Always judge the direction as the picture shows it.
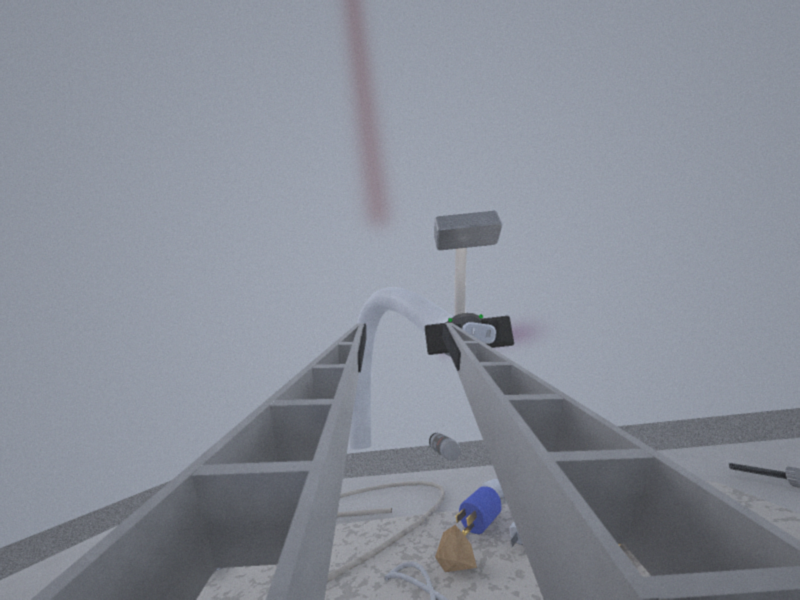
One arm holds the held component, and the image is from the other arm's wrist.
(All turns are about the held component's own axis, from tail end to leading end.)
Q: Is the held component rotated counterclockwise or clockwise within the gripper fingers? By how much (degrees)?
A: 15° clockwise
